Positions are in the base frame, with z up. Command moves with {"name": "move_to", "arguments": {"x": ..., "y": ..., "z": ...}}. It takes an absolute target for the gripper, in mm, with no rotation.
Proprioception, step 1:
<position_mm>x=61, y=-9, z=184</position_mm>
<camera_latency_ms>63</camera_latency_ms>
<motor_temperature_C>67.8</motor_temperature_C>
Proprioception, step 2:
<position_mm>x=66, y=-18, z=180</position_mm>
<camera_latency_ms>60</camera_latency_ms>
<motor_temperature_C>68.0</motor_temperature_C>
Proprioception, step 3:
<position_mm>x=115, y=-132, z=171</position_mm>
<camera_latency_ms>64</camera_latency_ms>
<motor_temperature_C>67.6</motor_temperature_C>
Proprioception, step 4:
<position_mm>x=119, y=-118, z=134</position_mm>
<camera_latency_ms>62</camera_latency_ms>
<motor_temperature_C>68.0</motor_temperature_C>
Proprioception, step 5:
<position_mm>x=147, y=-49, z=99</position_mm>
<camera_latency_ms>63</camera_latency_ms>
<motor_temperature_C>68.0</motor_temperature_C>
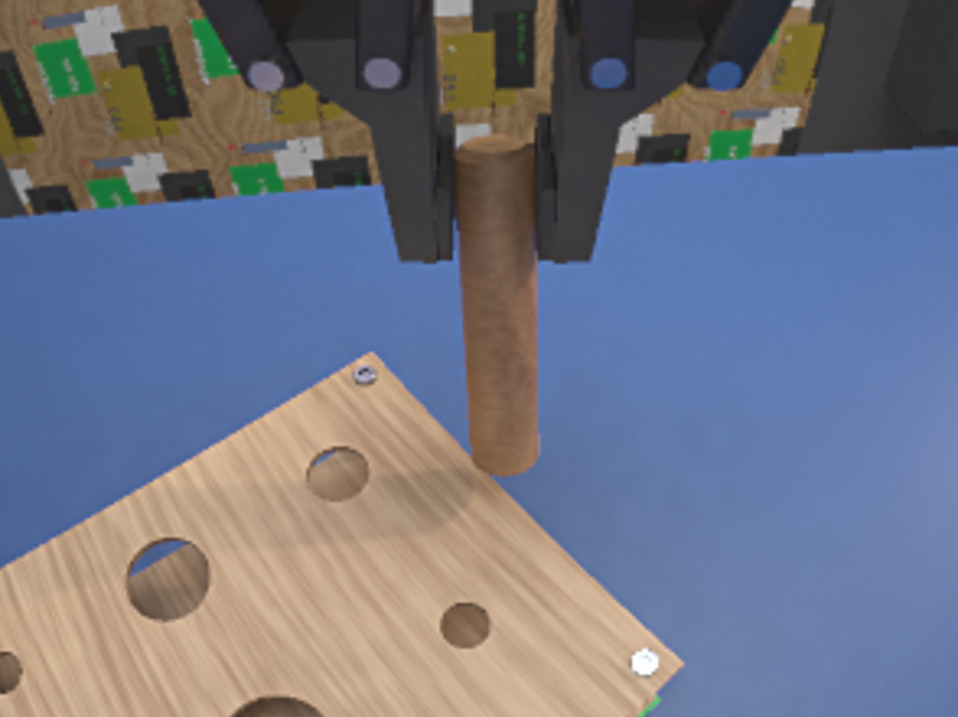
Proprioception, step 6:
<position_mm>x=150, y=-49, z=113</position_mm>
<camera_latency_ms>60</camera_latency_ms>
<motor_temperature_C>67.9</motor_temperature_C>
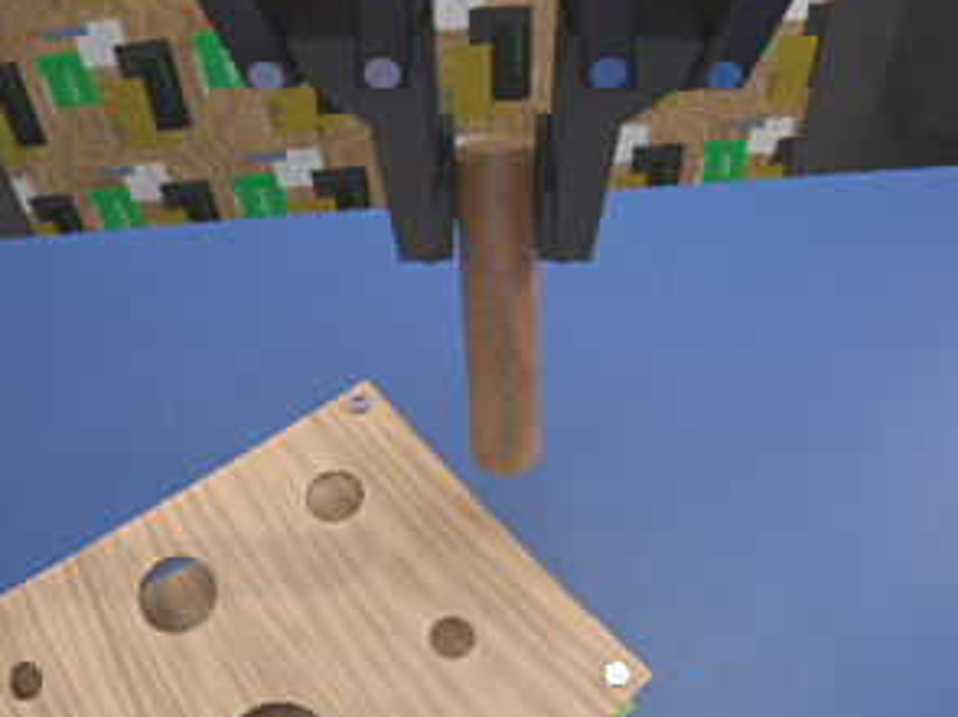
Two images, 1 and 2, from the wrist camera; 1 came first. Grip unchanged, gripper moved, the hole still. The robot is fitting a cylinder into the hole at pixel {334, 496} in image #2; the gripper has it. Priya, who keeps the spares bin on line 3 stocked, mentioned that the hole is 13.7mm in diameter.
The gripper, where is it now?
x=150, y=-49, z=113
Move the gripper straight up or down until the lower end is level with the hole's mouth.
{"name": "move_to", "arguments": {"x": 150, "y": -49, "z": 91}}
